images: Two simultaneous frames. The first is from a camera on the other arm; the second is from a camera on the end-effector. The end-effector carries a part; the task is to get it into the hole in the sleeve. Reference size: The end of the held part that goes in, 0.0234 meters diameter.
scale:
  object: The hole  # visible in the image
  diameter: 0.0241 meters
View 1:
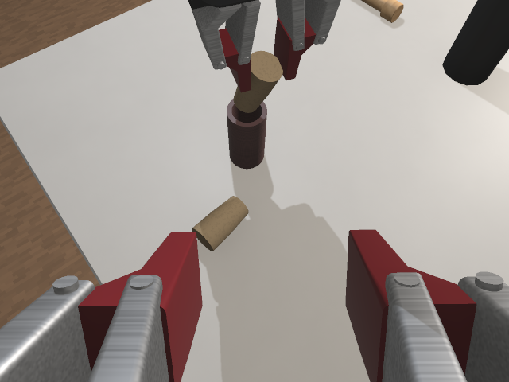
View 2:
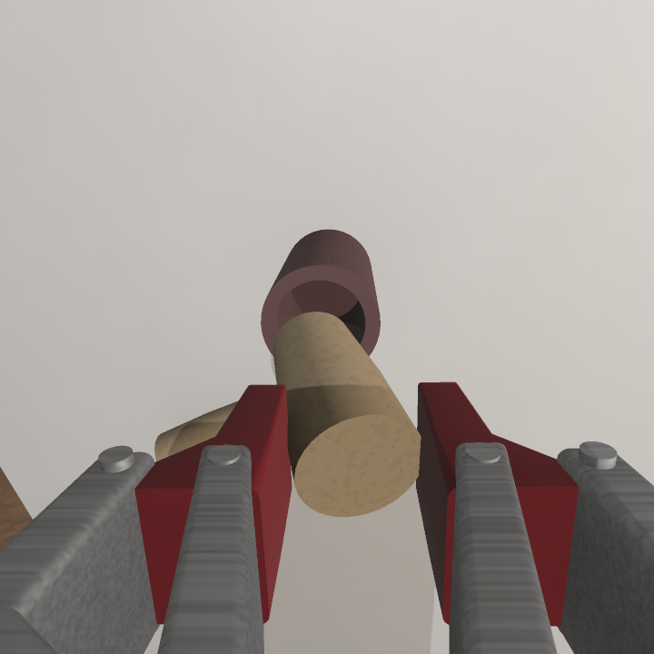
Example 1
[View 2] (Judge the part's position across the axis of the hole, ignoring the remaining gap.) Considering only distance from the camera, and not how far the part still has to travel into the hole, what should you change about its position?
Move it closer to the camera
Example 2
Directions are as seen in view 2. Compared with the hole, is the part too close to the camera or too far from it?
Too far
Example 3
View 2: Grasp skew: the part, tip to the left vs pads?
Yes
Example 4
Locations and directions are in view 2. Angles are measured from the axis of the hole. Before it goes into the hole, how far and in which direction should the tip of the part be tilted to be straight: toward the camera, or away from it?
9° away from the camera
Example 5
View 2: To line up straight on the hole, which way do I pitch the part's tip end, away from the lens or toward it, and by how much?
Away from the lens, 9°
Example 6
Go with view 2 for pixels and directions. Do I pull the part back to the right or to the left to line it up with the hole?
right
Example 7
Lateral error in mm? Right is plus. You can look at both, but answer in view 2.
-1 mm
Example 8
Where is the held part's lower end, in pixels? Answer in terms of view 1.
(245, 101)
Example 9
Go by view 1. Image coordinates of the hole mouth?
(246, 110)
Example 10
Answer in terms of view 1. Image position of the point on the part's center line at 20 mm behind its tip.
(254, 86)
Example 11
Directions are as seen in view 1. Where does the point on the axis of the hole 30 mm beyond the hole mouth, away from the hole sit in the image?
(246, 83)
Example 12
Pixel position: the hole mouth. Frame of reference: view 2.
(320, 324)
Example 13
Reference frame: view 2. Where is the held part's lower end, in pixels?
(312, 346)
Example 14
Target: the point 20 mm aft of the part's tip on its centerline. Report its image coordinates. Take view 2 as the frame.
(331, 394)
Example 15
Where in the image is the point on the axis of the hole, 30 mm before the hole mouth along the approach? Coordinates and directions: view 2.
(313, 367)
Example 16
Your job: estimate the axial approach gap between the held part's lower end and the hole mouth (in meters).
0.013
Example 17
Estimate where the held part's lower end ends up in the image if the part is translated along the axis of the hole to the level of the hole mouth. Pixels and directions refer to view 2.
(315, 330)
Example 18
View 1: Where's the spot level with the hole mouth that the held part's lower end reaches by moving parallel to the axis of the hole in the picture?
(245, 112)
